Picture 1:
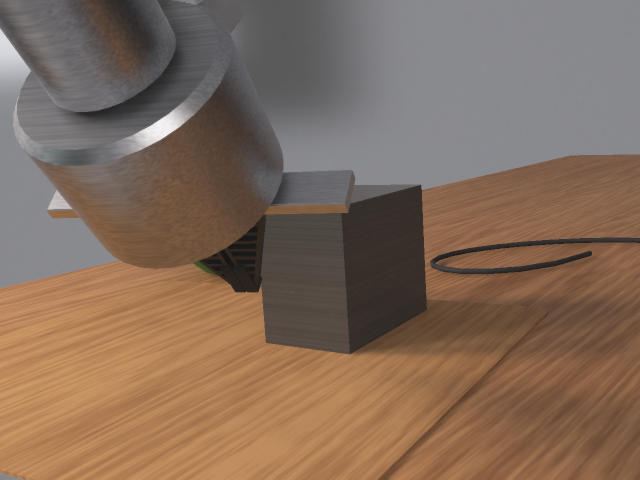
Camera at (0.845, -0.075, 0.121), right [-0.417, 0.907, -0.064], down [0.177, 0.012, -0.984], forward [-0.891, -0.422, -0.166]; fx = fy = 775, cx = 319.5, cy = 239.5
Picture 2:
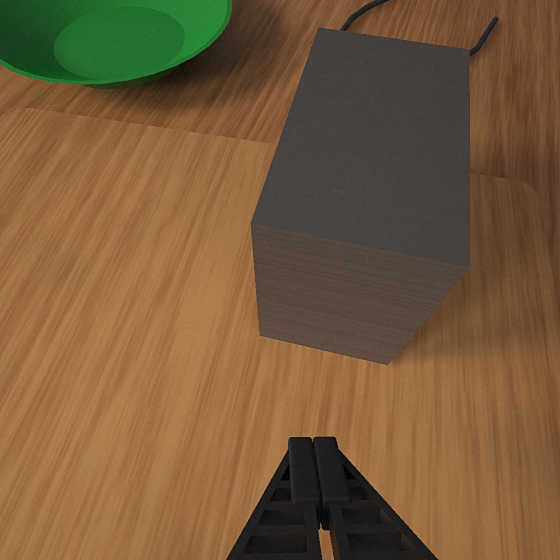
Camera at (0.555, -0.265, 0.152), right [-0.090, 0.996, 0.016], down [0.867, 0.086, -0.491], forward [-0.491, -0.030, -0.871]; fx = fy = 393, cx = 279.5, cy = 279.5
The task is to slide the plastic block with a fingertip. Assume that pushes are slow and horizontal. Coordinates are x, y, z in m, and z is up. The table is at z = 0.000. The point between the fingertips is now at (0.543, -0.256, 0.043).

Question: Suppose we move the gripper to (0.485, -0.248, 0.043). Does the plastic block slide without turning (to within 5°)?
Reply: Yes

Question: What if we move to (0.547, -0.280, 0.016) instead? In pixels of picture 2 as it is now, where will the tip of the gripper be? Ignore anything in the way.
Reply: (226, 466)

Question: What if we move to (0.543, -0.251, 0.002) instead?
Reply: (317, 465)

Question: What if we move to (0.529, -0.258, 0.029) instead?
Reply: (303, 403)

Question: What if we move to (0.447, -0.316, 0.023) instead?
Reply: (178, 197)

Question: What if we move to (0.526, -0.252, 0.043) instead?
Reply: (328, 385)

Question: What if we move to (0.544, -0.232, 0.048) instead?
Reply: (412, 464)

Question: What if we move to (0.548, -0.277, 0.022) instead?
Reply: (235, 471)
